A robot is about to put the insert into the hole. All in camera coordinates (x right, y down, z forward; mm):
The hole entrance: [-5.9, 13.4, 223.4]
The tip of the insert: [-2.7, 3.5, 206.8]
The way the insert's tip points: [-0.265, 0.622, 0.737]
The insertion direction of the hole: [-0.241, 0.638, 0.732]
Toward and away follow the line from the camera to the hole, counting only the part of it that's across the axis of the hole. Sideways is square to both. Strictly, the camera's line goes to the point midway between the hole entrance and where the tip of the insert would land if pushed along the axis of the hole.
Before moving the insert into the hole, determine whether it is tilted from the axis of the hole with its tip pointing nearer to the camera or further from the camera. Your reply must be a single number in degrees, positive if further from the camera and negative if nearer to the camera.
0.5

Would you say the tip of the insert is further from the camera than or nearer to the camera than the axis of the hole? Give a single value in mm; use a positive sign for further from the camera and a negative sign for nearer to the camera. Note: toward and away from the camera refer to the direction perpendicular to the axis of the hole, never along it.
-3.7

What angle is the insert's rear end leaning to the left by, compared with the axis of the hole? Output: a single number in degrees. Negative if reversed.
-1.6

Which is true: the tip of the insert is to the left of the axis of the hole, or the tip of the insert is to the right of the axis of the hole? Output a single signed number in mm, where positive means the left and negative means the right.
0.5
